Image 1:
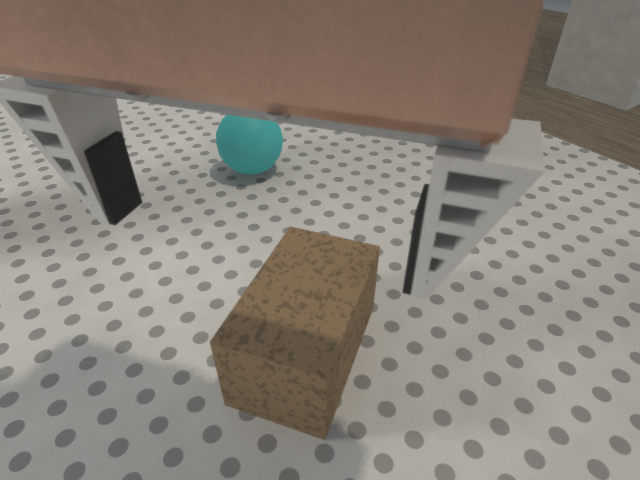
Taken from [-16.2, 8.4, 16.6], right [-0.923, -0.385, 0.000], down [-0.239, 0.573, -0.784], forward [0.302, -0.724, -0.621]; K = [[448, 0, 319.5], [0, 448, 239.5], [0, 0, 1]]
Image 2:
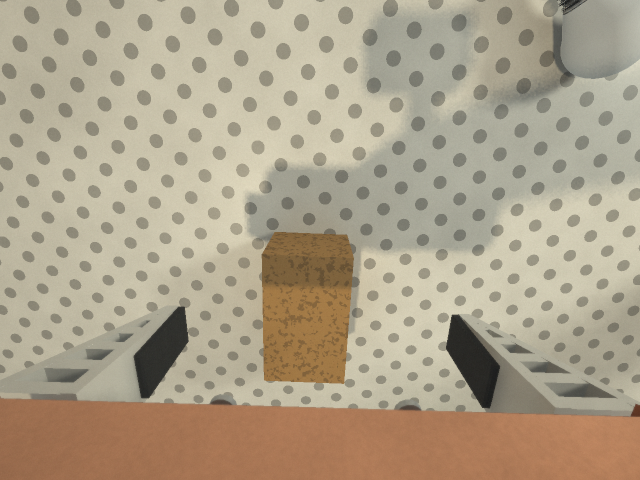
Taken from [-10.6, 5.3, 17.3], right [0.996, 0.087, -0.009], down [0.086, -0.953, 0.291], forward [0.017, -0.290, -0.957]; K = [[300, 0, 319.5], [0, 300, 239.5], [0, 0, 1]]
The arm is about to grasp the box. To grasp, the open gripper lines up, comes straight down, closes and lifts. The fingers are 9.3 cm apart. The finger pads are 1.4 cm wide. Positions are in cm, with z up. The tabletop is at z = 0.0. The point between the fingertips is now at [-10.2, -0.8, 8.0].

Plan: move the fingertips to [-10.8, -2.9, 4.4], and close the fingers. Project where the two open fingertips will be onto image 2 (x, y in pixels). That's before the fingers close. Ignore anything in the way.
[209, 319] and [399, 325]

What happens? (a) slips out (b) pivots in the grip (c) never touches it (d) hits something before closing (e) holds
c

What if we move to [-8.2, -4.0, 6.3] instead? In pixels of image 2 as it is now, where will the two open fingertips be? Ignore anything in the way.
[253, 371] and [464, 377]

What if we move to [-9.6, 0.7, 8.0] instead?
[204, 286] and [476, 294]
